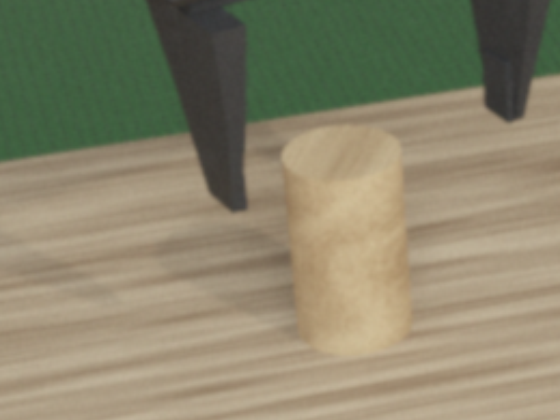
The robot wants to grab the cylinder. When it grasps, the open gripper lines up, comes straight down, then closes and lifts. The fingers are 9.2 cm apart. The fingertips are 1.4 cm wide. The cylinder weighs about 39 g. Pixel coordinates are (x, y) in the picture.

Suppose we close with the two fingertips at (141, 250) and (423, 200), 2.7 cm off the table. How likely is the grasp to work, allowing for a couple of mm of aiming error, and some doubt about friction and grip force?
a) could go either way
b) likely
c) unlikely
a
